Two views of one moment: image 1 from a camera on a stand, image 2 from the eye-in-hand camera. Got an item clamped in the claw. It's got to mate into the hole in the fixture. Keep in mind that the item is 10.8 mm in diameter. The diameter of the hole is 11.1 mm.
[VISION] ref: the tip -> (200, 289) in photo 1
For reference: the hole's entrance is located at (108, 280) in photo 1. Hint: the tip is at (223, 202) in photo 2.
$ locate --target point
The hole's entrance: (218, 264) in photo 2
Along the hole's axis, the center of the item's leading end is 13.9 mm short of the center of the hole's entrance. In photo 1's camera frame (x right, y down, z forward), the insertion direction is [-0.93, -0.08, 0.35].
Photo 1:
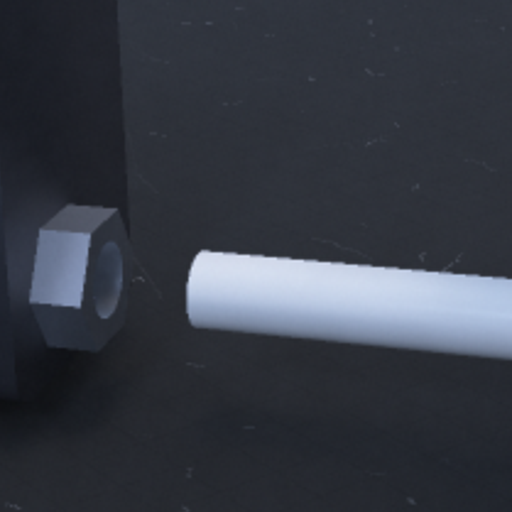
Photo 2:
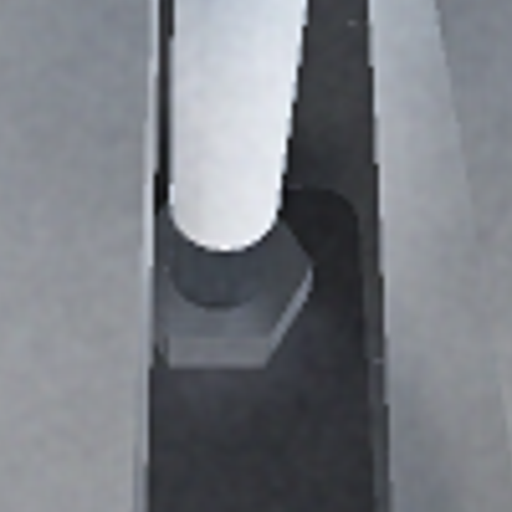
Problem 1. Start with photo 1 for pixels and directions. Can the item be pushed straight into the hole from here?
Yes. It's lined up and straight, so push it straight in.
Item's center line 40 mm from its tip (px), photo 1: (481, 316)
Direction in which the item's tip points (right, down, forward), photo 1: [-0.93, -0.08, 0.35]
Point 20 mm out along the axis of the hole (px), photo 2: (225, 173)
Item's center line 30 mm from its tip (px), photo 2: (237, 28)
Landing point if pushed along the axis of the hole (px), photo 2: (219, 264)
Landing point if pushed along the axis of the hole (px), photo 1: (108, 280)
